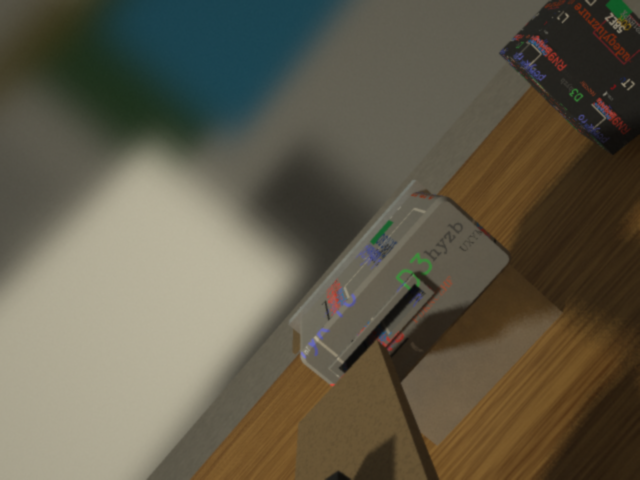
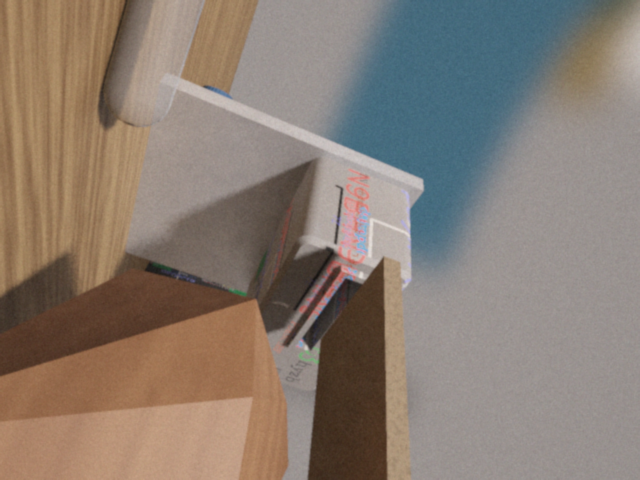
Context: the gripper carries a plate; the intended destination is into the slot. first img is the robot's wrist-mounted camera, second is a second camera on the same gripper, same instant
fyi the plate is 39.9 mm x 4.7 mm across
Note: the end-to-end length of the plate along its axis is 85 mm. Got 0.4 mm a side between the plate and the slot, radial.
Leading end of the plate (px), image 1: (342, 385)
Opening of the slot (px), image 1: (381, 331)
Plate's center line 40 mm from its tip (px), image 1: (351, 459)
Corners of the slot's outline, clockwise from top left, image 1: (414, 283), (425, 293), (349, 377), (338, 368)
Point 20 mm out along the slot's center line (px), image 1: (393, 352)
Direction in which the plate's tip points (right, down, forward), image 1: [-0.01, -0.16, 0.99]
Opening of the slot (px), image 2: (326, 317)
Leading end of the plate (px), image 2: (357, 303)
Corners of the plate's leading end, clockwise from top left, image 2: (383, 255), (400, 261), (334, 343), (320, 338)
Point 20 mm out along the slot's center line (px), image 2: (319, 373)
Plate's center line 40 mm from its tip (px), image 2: (352, 445)
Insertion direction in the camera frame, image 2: [0.11, -0.70, 0.71]
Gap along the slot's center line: 9 mm
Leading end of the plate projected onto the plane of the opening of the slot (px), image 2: (358, 278)
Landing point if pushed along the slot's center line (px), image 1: (339, 374)
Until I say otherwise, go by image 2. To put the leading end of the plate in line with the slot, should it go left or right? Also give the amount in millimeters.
Left, 8 mm
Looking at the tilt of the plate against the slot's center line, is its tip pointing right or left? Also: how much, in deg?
Left, 1°
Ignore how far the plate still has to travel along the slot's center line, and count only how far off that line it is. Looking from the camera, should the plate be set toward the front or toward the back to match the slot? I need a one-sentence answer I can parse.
It should be set toward the back.
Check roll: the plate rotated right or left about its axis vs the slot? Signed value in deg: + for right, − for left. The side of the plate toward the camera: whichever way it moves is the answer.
0
